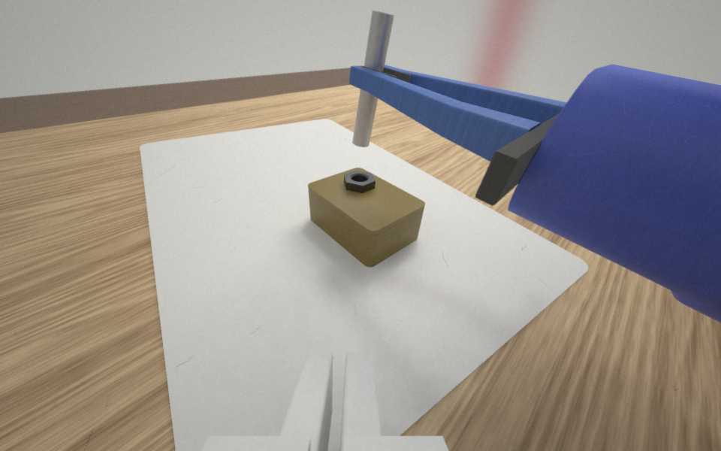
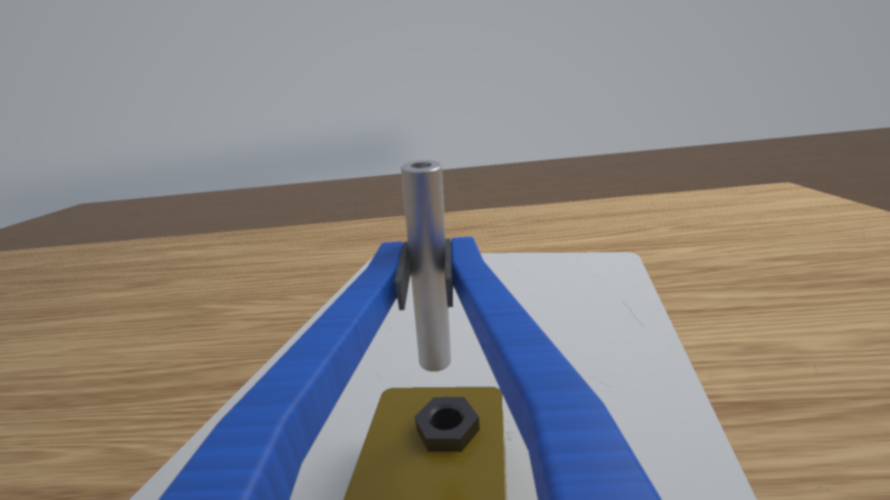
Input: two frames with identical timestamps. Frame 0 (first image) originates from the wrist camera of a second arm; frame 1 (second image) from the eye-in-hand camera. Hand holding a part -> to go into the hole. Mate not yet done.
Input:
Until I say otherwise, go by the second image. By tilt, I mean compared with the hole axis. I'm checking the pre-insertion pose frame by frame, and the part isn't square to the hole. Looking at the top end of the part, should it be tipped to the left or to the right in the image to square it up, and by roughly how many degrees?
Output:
To the left, about 3°

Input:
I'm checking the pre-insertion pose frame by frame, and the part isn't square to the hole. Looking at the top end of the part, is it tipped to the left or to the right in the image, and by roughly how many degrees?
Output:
To the right, about 3°

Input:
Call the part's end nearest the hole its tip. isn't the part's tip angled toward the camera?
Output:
no

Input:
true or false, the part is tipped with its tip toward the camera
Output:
false

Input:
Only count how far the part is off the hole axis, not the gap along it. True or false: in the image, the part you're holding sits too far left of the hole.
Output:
True

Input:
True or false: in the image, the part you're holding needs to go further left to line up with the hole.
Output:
False
